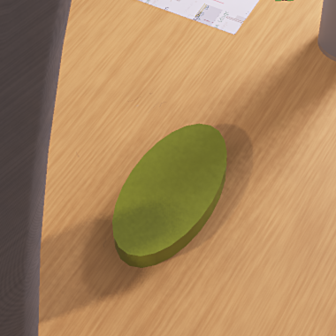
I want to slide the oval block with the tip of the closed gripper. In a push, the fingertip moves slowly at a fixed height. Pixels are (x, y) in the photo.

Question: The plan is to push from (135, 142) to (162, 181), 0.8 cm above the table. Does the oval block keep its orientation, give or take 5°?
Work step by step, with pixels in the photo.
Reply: In the photo, it goes mostly down.
The center of mass is at (171, 192).
The push's line passes through the center of mass.
Pushing down, through the center of mass, slides it with almost no turn.
Answer: Yes.
